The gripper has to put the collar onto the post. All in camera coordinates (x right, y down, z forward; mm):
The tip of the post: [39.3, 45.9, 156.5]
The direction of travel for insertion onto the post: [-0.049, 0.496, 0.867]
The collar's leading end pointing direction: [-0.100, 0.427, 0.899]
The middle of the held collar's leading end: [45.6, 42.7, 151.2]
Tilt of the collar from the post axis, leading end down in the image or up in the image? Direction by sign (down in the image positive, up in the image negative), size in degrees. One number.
-4.3
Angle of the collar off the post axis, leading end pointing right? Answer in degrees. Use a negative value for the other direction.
-2.9
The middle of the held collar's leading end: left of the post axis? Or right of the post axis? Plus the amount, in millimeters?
right, 6.0 mm
